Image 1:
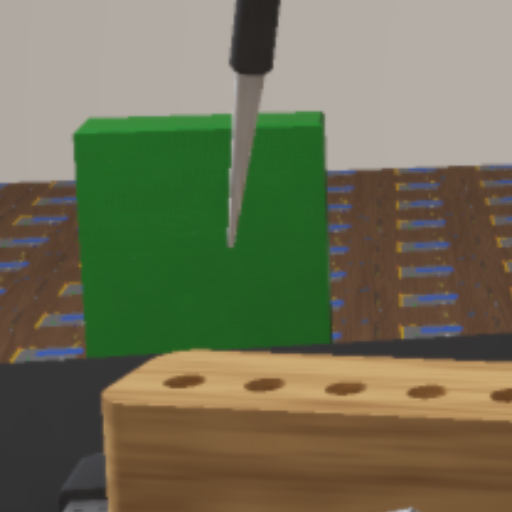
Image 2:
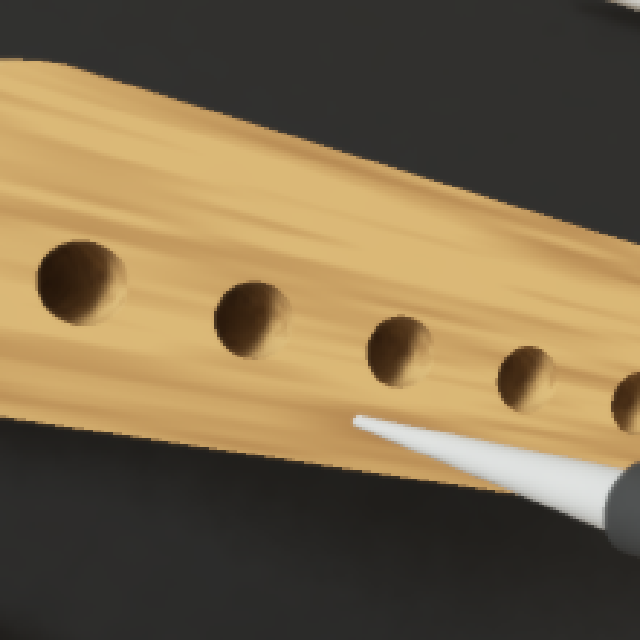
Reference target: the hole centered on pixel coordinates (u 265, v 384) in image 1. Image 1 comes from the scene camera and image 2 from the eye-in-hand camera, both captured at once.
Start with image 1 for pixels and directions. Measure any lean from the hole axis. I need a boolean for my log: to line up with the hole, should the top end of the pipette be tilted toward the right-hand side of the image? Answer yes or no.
no

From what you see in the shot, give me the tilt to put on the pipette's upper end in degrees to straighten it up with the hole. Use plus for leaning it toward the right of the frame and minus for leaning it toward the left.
-8°

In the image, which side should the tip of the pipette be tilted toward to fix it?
Right

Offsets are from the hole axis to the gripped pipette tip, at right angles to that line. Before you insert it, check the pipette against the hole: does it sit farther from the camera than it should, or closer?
Closer

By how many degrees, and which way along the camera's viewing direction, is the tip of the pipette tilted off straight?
5° away from the camera

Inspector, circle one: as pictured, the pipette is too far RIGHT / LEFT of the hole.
Left

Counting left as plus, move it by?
-5 mm
